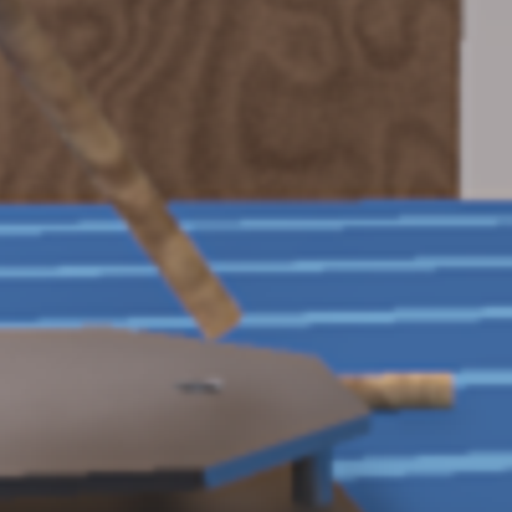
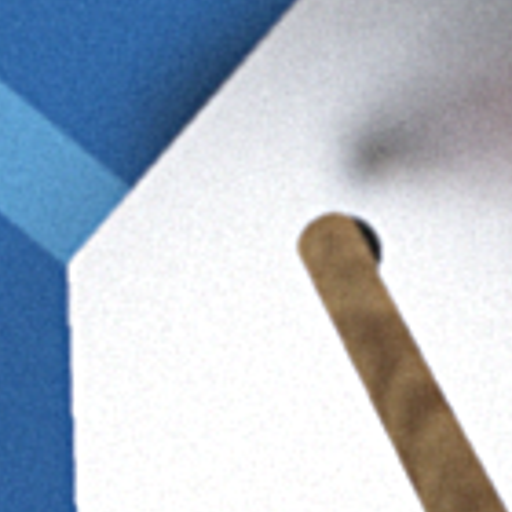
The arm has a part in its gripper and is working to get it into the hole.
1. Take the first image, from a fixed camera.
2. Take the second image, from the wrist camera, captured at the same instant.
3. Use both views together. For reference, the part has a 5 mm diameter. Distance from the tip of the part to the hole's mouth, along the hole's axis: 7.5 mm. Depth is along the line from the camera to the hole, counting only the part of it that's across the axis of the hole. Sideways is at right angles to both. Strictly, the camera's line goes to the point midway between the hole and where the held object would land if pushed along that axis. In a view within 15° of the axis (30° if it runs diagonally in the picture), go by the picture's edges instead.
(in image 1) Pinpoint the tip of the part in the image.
(224, 326)
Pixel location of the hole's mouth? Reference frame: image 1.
(199, 386)
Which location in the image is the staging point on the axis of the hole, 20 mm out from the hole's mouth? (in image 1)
(195, 214)
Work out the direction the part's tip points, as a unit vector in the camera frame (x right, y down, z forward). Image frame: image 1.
[0.49, 0.71, 0.49]
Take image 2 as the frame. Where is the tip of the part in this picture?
(325, 238)
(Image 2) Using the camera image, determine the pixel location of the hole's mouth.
(345, 253)
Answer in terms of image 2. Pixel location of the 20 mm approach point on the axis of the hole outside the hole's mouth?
(303, 343)
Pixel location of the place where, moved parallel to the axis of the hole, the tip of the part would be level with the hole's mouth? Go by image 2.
(339, 210)
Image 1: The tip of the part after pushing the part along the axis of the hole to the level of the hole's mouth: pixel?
(225, 389)
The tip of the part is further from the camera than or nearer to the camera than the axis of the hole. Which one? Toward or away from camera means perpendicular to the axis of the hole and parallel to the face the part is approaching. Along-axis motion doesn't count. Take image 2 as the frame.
nearer
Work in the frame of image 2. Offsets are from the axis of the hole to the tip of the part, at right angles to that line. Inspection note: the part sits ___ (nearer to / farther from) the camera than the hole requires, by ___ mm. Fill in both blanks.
Nearer to, 3 mm
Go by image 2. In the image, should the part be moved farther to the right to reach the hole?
Yes
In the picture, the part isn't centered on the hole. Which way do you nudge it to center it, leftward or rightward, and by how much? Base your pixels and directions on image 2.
Rightward, 2 mm
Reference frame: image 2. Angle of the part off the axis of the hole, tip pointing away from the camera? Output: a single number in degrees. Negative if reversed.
-7
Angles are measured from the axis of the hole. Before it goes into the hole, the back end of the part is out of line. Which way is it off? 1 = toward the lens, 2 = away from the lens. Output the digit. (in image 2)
2
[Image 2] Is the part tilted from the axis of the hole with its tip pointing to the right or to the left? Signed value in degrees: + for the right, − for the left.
-34
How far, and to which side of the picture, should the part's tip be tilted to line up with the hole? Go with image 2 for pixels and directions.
34° to the right
